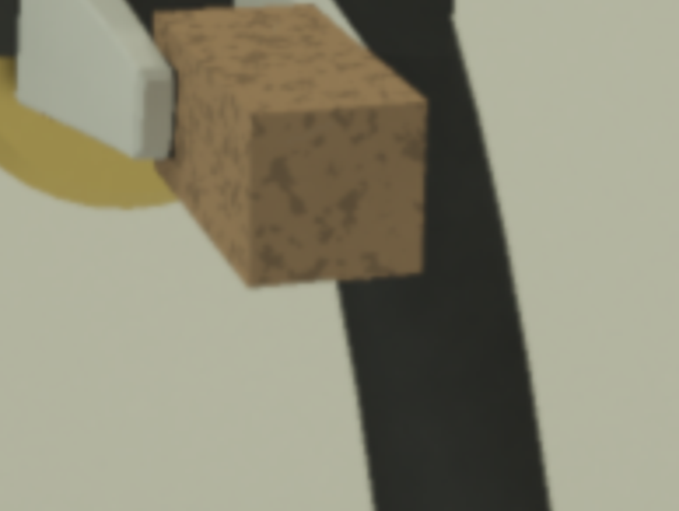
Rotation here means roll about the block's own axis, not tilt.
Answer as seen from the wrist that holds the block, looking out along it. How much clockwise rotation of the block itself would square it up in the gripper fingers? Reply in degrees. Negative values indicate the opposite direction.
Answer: -4
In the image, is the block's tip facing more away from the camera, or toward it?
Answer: toward
